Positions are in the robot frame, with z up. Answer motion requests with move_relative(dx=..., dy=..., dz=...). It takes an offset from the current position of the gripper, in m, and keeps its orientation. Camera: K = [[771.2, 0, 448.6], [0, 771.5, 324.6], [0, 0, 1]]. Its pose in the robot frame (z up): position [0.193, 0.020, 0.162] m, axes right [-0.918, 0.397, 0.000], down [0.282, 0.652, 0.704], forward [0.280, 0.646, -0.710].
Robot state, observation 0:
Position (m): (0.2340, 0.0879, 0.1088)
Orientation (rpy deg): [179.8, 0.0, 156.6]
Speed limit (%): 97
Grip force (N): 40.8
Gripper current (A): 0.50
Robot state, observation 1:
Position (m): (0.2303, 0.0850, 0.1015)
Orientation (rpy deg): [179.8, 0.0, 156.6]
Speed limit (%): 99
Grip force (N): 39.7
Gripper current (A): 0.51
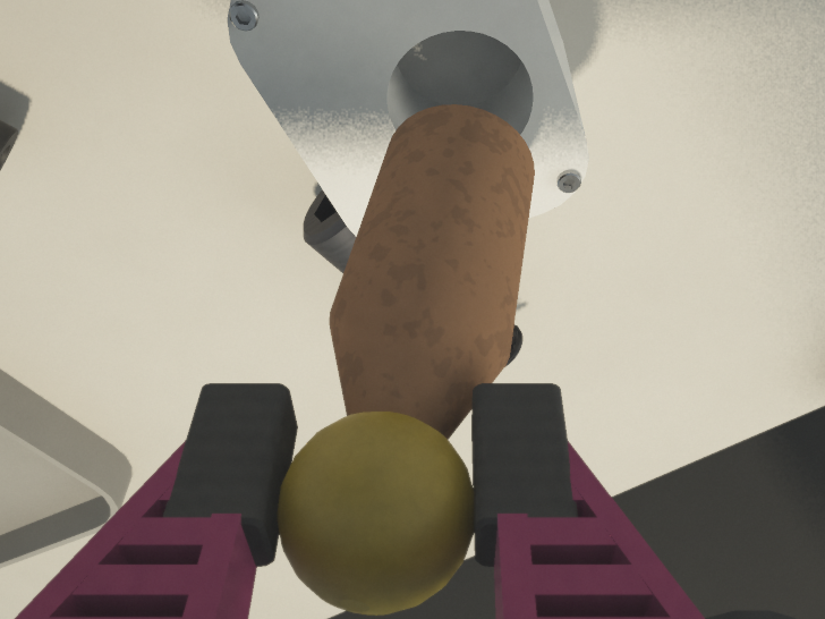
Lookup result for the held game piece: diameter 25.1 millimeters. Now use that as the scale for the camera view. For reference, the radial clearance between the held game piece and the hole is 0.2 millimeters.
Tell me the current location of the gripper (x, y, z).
(0.2303, 0.0850, 0.1015)
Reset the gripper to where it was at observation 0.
move_relative(dx=0.0037, dy=0.0029, dz=0.0073)
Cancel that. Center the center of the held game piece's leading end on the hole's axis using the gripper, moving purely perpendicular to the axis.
move_relative(dx=-0.0023, dy=-0.0052, dz=0.0000)
